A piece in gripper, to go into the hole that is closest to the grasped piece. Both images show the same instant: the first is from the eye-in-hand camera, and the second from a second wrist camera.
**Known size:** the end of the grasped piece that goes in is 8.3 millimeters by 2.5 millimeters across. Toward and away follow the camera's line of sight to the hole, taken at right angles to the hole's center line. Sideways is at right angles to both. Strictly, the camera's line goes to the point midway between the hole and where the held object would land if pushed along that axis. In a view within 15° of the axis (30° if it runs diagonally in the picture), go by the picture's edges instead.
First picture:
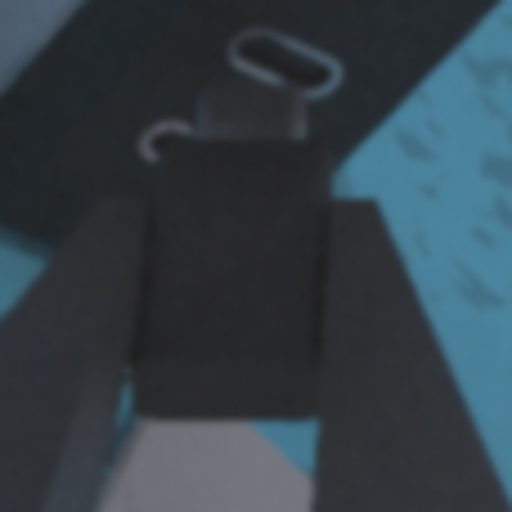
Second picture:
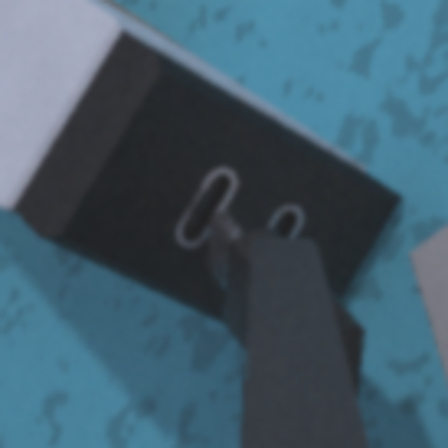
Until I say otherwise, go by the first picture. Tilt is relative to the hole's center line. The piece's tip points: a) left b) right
b

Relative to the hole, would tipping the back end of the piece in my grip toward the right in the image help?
Yes

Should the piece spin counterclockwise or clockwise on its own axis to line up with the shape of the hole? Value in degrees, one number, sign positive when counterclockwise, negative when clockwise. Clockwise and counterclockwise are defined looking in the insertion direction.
-40

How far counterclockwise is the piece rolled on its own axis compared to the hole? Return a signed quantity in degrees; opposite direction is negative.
+40

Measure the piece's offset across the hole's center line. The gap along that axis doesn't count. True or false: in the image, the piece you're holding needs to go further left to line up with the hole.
False
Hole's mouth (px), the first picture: (285, 62)
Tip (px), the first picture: (250, 92)
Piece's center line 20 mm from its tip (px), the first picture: (234, 324)
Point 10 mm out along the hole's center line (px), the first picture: (305, 166)
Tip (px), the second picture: (217, 240)
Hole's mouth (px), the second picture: (206, 207)
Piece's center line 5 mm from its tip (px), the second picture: (239, 265)
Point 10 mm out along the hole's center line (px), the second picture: (250, 243)
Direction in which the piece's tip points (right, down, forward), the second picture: [-0.48, -0.43, 0.76]
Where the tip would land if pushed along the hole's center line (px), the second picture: (207, 231)
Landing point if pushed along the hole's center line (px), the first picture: (246, 67)

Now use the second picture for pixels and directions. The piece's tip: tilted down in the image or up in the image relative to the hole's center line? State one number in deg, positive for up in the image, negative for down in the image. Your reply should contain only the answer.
+7

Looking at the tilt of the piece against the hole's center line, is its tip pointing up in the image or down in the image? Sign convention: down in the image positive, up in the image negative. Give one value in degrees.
-7
